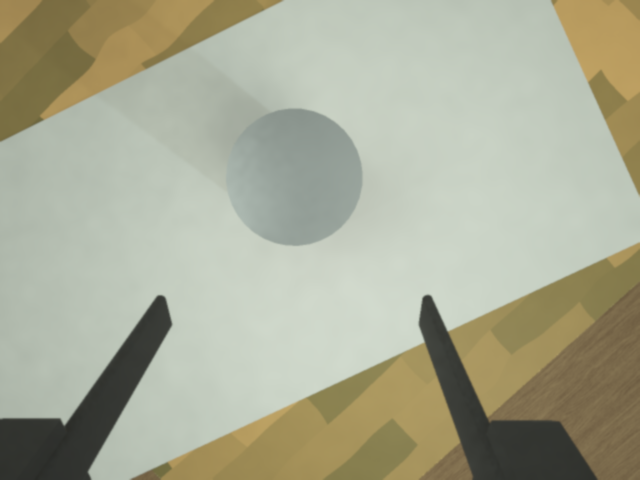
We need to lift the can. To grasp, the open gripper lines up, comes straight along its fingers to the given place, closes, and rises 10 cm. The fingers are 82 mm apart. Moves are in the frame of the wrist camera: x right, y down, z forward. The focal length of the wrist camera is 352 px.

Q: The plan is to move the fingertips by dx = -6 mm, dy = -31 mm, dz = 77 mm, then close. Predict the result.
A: It slips out of the fingers as they lift.

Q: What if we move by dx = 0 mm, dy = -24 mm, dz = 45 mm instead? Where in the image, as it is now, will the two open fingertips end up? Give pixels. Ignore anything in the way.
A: (212, 237) and (391, 236)

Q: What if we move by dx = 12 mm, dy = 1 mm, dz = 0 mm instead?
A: (207, 313) and (457, 313)

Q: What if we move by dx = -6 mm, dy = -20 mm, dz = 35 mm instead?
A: (190, 246) and (382, 246)

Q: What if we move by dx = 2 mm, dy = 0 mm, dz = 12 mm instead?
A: (189, 303) and (414, 303)

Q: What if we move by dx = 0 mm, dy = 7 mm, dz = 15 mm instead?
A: (187, 321) and (408, 321)

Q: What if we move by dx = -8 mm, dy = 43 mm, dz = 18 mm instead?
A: (168, 414) and (384, 415)
